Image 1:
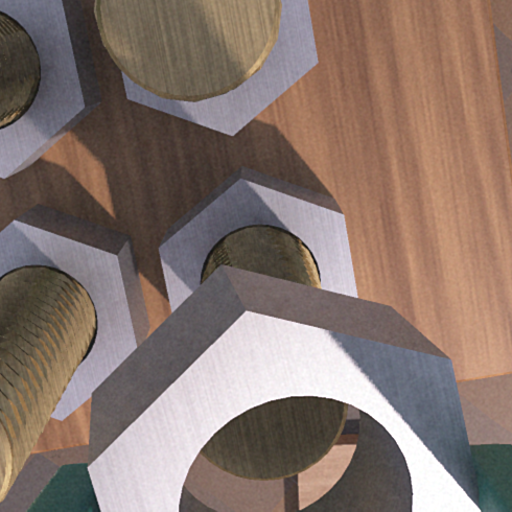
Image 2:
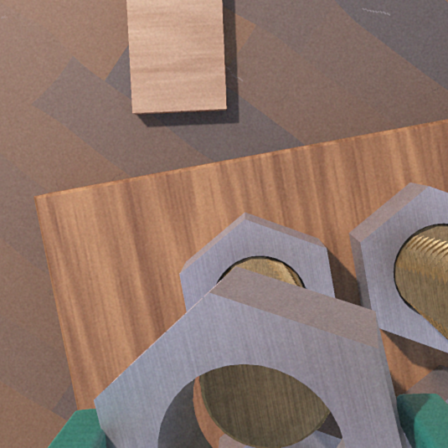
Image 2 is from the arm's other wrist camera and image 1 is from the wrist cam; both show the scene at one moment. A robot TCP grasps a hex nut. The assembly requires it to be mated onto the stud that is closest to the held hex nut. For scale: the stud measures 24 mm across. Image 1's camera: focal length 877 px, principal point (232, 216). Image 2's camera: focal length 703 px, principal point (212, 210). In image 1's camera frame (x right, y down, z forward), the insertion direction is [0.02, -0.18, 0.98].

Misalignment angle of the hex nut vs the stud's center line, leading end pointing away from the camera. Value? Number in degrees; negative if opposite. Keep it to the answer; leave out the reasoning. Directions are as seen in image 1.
0

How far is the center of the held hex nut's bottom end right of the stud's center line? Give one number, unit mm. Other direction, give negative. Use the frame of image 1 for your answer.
0.0

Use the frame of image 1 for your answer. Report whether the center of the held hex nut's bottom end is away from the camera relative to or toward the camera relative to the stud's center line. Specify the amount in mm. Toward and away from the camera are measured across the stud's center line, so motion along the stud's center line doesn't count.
0.0 mm
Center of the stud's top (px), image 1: (263, 403)
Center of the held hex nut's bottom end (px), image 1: (264, 428)
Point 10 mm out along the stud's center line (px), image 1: (264, 435)
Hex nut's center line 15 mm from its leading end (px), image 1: (287, 484)
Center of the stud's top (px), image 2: (267, 384)
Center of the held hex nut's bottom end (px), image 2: (269, 401)
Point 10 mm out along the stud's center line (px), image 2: (270, 406)
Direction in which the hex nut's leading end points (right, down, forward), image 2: [0.21, -0.09, 0.97]
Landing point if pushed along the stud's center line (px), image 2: (267, 384)
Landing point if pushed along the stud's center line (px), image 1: (263, 403)
